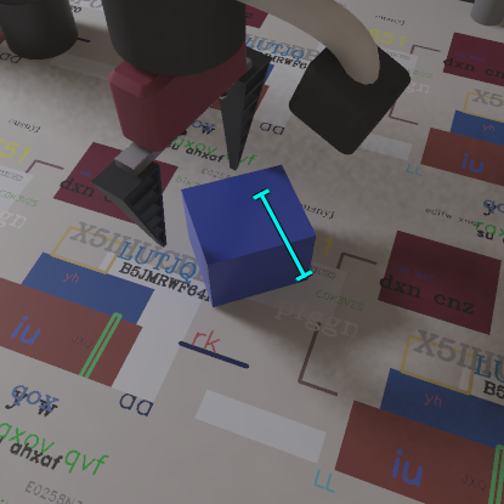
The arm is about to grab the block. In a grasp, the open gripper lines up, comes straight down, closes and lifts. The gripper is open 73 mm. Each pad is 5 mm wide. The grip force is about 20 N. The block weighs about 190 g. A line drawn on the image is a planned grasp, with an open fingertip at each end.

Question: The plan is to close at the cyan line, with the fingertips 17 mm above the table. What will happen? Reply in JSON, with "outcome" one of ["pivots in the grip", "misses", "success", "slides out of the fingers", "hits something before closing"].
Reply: {"outcome": "success"}
